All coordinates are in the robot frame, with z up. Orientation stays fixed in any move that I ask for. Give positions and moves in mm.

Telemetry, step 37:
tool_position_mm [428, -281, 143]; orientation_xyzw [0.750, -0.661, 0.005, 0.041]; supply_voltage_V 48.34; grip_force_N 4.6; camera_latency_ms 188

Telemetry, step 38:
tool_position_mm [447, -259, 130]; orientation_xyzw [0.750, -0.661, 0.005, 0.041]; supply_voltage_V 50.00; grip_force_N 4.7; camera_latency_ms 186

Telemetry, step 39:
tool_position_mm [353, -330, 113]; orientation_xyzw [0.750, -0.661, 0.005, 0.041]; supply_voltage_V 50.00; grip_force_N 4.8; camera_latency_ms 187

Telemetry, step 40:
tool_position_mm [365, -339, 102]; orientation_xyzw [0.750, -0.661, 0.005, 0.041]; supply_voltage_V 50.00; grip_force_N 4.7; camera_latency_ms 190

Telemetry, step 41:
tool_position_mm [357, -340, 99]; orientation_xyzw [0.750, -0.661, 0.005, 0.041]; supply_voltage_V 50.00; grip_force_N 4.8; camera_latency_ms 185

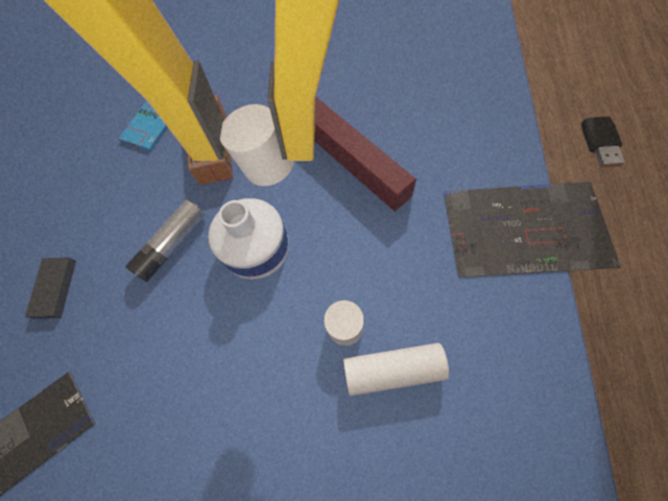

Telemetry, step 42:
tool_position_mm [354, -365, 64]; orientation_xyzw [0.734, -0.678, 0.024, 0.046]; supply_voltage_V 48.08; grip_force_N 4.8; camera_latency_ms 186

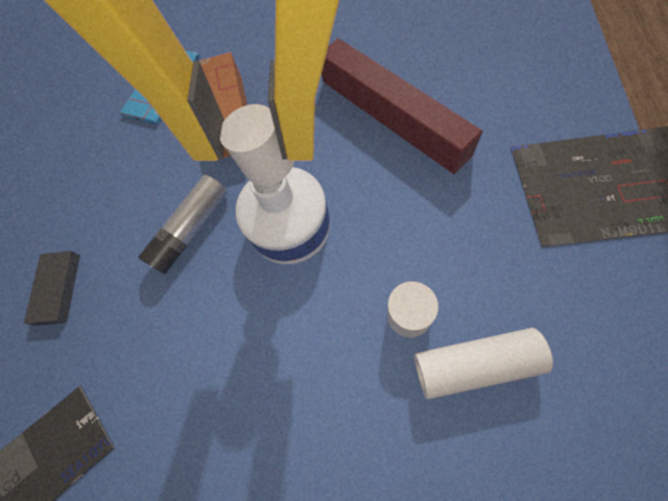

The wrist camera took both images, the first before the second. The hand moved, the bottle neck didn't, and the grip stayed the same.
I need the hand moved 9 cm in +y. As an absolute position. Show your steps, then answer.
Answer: Now at [354, -365, 64]
Move by [0, 90, 0]
x: 354 + 0 = 354
y: -365 + 90 = -275
z: 64 + 0 = 64
=> [354, -275, 64]

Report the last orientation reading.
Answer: [0.734, -0.678, 0.024, 0.046]
